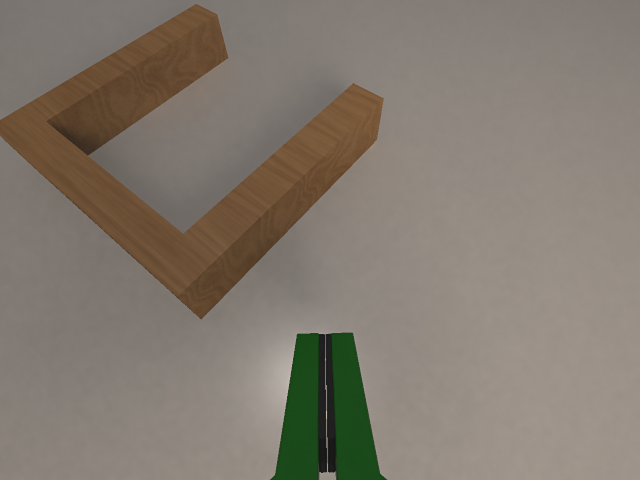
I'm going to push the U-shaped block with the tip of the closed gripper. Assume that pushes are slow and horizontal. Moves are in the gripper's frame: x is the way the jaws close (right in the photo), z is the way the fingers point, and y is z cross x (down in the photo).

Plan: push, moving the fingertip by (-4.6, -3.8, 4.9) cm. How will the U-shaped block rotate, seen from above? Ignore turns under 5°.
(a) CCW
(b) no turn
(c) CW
b
